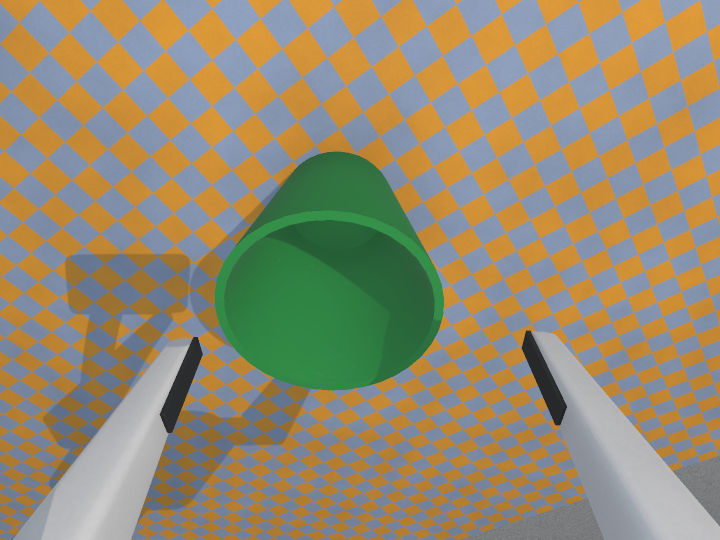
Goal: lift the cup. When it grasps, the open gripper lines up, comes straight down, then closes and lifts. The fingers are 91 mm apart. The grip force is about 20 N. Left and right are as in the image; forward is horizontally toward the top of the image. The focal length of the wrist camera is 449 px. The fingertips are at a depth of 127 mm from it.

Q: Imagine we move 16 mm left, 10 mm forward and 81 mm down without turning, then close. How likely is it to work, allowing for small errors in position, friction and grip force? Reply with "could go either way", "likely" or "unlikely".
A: could go either way
